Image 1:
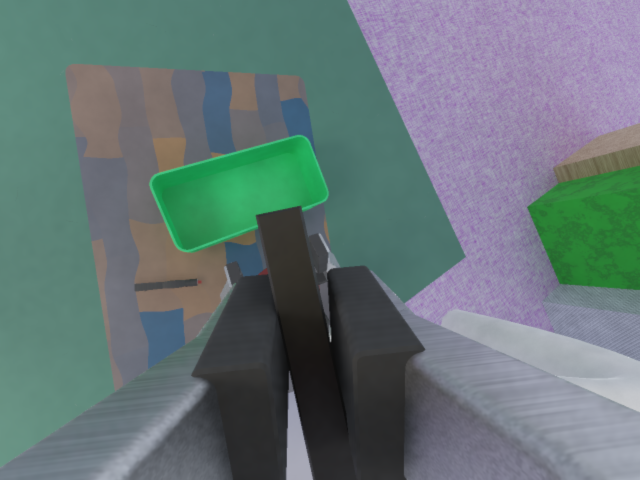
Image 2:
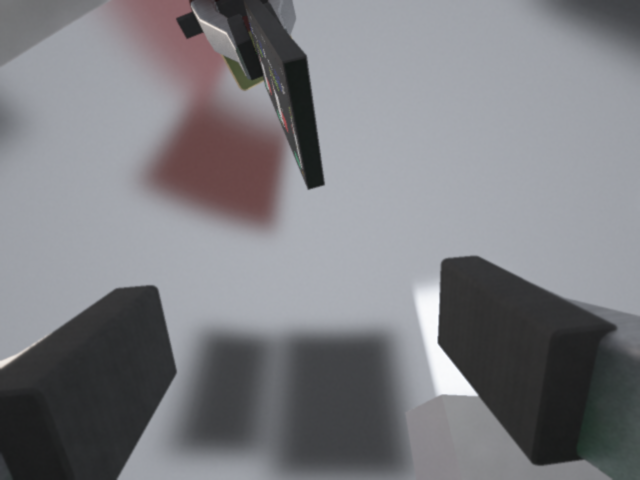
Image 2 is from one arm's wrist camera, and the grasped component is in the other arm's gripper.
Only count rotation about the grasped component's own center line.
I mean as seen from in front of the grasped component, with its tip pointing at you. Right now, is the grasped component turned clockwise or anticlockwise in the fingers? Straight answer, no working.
Clockwise
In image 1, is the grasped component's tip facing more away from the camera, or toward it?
Away
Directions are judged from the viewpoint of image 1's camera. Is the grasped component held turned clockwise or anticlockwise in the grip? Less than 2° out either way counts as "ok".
Anticlockwise
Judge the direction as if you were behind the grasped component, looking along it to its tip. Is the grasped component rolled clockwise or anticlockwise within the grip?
Anticlockwise
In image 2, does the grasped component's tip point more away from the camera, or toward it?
Toward
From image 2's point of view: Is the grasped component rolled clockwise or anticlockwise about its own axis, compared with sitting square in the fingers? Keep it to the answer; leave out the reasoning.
Clockwise
